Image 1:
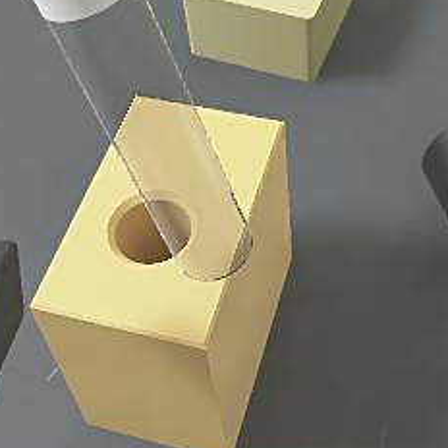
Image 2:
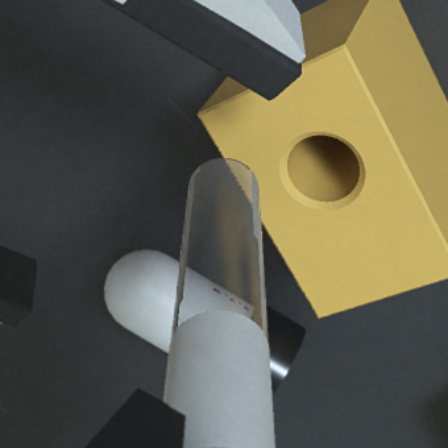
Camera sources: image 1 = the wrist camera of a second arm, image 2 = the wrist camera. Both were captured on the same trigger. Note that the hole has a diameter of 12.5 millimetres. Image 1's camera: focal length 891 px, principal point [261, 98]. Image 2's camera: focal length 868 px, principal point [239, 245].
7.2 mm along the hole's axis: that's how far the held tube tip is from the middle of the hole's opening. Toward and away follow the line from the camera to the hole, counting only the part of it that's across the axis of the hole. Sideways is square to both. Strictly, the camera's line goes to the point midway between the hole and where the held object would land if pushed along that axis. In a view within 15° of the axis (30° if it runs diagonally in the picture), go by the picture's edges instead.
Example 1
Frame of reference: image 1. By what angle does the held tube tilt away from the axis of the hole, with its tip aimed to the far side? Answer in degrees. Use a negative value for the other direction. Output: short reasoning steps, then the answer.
If it were straight, the held tube would be seen about 33° from end-on
It's seen about 46° from end-on
Its tail end leans 46 - 33 = 13° to the far side, so its tip points to the near side
Answer: -13
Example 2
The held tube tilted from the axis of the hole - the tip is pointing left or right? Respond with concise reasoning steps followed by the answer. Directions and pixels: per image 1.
Tip at [217, 252]
30 mm back along its center line: [141, 98]
If it were straight, that would be at [194, 118]
The difference has a component of 47.3 px left
At about 8.09 px/mm, that's 47.3 / 8.09 = 5.8 mm
Its tail end leans asin(5.8 / 30) = 11° that way, so its tip points right
Answer: Right
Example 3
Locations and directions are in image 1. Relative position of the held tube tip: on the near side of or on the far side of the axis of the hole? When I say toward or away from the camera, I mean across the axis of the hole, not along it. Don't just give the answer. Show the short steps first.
Image 1: tip at [217, 252], hole at [152, 227]
Image 2: tip at [223, 188], hole at [321, 172]
Let g be the gap along the axis, d the offset away from image 1's camera, and s the offset to the right in image 1
s ≈ 8.8 mm
In image 1 it looks -6.1 mm out along the axis: 0.58 g + 0.81 d - 0.04 s = -6.1
In image 2 it looks -13.6 mm across the axis (right is positive): 0.98 d - 0.19 s = -13.6
Solving: g = 7.1 mm, d = -12.2 mm
Answer: Near side
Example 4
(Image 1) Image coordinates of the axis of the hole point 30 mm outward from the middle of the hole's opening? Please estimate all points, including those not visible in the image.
[120, 102]
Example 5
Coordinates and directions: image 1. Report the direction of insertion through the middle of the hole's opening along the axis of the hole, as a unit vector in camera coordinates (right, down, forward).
[0.06, 0.67, 0.74]
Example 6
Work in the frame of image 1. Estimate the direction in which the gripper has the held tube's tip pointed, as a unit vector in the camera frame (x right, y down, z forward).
[0.29, 0.75, 0.59]
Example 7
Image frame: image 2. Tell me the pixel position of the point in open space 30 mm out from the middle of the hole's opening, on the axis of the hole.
[278, 267]
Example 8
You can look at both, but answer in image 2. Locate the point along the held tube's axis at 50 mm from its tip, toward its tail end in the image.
[218, 370]
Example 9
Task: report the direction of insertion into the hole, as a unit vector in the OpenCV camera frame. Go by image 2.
[0.28, -0.51, 0.82]
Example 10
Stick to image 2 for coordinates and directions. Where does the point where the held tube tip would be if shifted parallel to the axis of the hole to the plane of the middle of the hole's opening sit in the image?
[236, 169]
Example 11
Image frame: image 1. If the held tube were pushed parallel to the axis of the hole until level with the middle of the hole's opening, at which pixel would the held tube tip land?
[221, 278]
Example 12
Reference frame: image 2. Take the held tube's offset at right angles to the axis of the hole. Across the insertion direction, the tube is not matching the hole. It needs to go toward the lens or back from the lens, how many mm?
Toward the lens, 7.6 mm.
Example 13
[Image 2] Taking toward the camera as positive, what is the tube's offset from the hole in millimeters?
-7.6 mm
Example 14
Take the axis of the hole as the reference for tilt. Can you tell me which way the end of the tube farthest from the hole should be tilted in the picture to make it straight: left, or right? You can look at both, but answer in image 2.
Left
